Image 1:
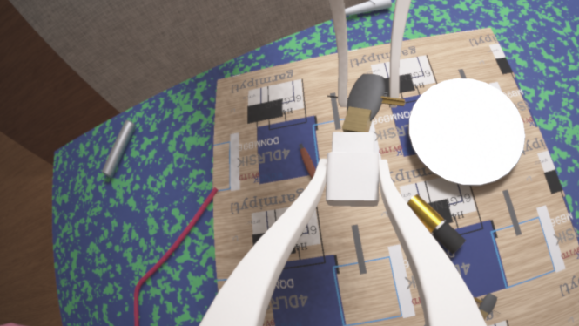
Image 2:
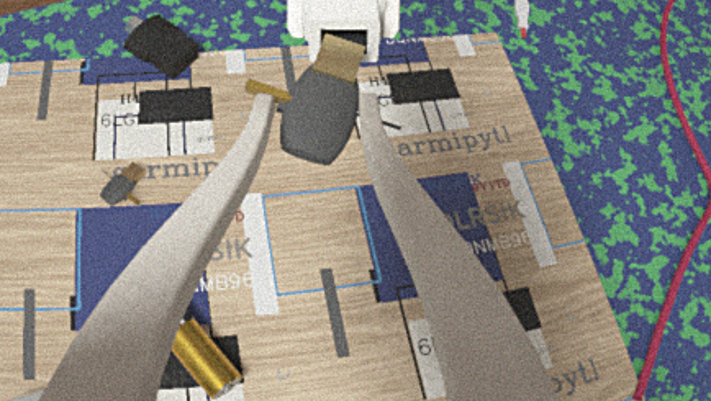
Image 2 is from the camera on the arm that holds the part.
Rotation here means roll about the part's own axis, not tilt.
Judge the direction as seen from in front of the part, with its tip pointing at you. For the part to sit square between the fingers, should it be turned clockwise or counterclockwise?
clockwise
